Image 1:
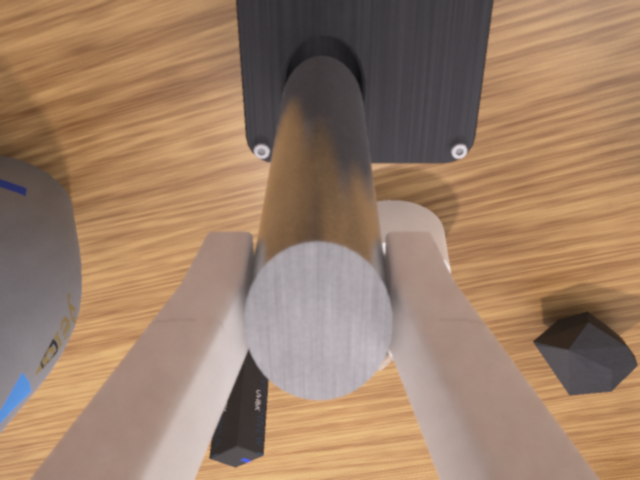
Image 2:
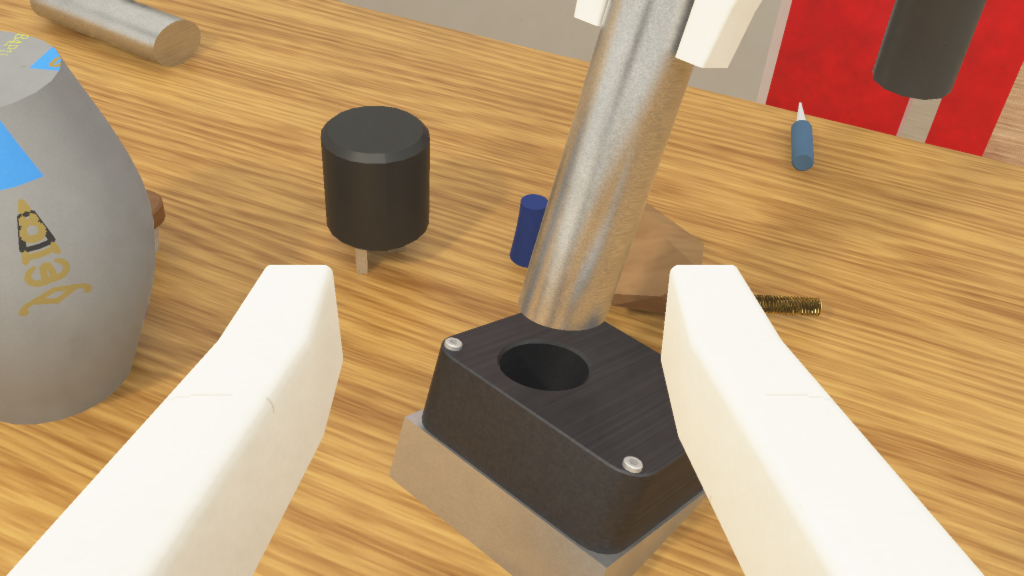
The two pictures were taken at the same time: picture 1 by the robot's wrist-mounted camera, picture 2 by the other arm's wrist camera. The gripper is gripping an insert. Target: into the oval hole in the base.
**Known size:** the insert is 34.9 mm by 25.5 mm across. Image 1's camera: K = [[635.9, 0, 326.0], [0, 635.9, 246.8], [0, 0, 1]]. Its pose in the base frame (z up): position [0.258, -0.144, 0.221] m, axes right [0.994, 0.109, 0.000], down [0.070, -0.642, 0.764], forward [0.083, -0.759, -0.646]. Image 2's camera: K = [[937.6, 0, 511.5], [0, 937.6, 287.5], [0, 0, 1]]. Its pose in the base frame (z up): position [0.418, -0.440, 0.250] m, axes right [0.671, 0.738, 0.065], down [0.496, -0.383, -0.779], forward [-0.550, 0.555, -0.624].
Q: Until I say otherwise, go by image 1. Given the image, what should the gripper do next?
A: It's lined up and straight, so slide it straight in.
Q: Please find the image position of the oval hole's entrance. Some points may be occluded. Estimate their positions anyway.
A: [323, 90]
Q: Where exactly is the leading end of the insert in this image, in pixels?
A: [322, 112]
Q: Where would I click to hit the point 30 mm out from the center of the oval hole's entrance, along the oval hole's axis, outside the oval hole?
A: [323, 123]
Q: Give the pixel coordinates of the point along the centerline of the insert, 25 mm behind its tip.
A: [321, 144]
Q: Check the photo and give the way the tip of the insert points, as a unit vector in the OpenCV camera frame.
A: [0.00, -0.53, 0.84]
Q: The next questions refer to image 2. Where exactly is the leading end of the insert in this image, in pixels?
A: [562, 307]
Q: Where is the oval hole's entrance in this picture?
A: [545, 363]
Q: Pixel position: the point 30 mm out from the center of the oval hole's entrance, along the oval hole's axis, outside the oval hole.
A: [572, 282]
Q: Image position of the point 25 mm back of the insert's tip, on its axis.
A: [586, 236]
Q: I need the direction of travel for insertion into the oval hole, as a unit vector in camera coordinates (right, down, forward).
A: [-0.26, 0.87, 0.41]
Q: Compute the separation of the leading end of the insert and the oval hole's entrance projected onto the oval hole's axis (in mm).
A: 21
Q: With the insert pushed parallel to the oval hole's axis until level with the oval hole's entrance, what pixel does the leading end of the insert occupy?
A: [544, 363]
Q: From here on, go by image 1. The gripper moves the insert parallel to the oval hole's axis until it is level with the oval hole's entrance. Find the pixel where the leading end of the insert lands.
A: [322, 90]
